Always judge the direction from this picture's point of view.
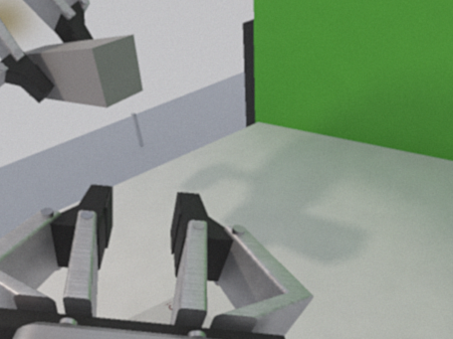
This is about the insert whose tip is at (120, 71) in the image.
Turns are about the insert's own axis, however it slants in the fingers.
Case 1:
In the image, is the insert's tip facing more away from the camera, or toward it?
Toward
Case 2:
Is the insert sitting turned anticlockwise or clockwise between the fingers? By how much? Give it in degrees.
Clockwise, 16 degrees
